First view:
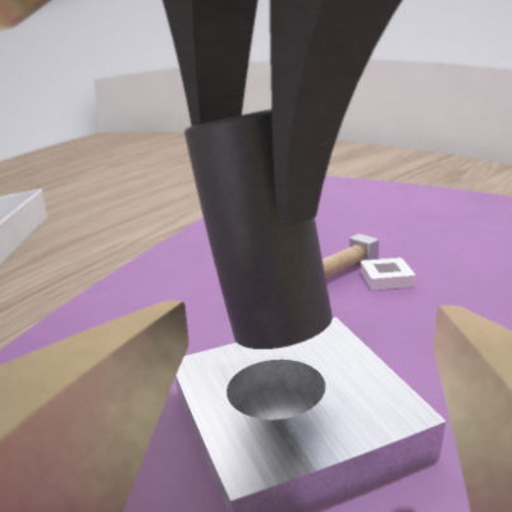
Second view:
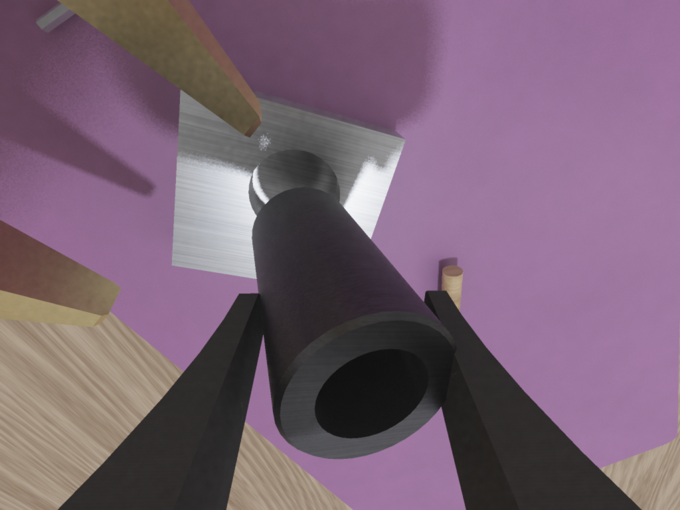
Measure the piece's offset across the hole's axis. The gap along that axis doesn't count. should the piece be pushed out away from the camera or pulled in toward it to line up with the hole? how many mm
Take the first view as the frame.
pulled in toward the camera, 5 mm

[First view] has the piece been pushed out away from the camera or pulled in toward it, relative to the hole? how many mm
pushed out away from the camera, 5 mm

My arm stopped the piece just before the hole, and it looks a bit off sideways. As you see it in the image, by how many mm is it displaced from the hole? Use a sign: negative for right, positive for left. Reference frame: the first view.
-4 mm

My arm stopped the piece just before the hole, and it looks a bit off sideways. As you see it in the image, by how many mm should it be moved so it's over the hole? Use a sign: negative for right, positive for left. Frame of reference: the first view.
+4 mm

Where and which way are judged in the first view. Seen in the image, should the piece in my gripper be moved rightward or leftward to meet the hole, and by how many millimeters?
Leftward, 4 mm

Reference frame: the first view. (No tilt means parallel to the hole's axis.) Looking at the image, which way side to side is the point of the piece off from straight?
Right

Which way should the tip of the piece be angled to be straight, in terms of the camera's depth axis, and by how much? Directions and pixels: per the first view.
Away from the camera, 6°

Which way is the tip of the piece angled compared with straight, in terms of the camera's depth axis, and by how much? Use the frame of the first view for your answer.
Toward the camera, 6°
